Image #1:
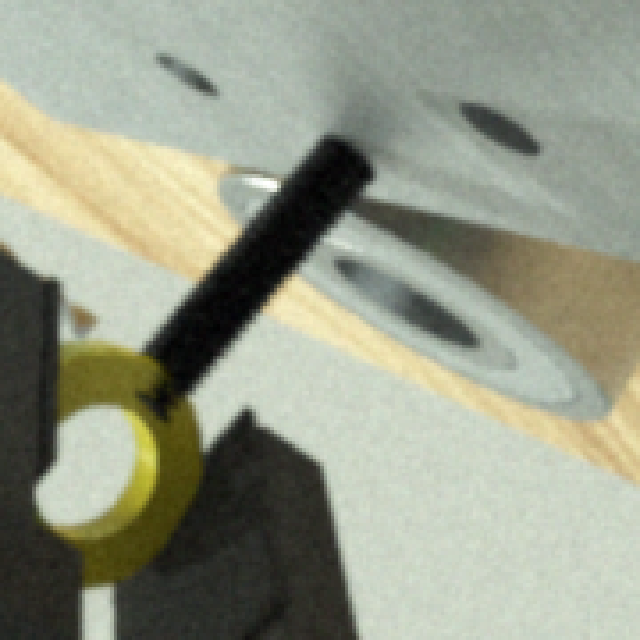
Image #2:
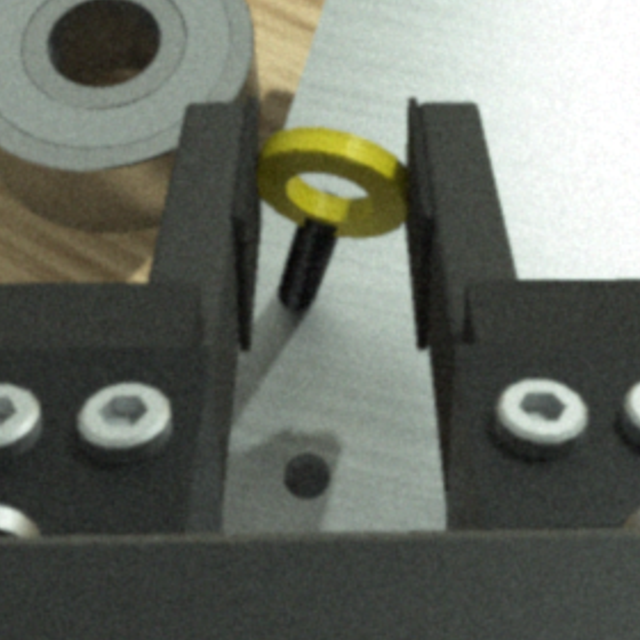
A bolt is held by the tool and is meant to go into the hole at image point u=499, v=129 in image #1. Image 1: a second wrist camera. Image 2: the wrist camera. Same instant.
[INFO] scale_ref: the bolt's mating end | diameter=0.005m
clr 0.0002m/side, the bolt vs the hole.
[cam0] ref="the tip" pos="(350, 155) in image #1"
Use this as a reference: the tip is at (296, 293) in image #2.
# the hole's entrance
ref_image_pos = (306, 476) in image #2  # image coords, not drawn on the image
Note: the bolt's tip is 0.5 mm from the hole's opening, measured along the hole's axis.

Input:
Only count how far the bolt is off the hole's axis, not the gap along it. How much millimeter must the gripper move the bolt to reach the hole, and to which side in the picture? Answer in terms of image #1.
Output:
7.1 mm to the right

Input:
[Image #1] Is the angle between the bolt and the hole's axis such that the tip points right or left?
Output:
right

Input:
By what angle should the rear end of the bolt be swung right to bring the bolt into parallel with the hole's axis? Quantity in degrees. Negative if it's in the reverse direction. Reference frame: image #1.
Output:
+8

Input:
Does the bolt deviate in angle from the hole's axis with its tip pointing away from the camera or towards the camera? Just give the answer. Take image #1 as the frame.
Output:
away

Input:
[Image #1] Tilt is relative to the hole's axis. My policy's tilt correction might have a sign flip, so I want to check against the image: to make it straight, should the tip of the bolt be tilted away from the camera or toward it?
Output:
The tip should be tilted toward the camera.

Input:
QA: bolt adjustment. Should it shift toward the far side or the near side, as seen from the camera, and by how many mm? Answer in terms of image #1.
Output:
Near side, 21.3 mm
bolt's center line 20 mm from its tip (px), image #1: (164, 374)
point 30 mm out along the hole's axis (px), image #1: (226, 577)
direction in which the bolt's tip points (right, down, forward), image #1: [0.64, -0.75, 0.15]
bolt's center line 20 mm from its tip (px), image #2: (321, 221)
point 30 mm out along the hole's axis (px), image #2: (300, 381)
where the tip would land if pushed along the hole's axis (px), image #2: (296, 295)
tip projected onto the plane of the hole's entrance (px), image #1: (354, 149)

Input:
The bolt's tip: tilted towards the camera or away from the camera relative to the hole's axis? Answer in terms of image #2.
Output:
away
